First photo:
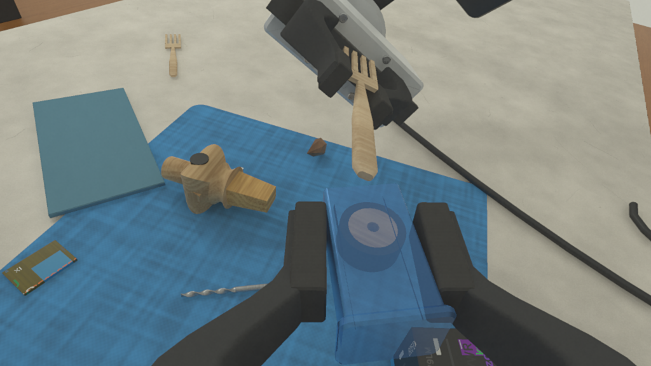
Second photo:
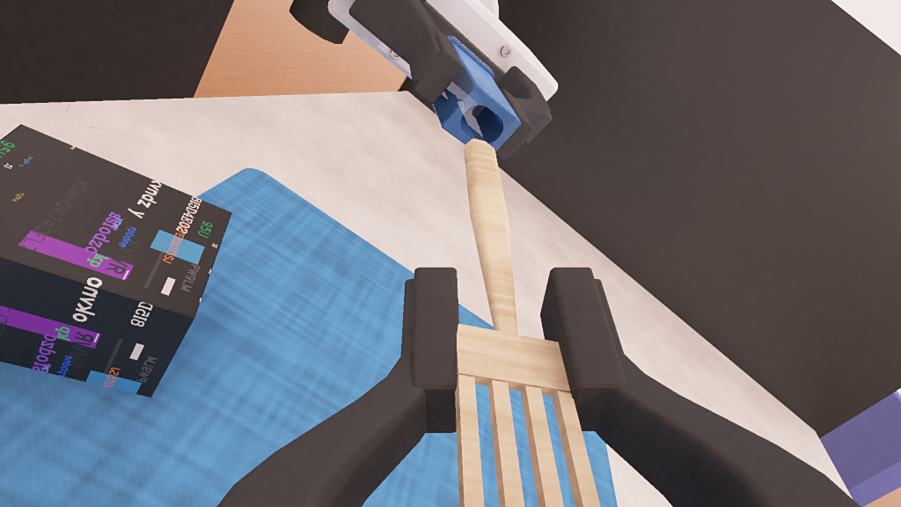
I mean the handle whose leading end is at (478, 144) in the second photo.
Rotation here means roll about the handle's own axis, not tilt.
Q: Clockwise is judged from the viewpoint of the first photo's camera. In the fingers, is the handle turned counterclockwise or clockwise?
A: counterclockwise
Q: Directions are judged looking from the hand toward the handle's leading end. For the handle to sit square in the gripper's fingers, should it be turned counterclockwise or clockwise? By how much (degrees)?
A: counterclockwise, 15 deg
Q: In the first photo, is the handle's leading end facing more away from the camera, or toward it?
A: toward
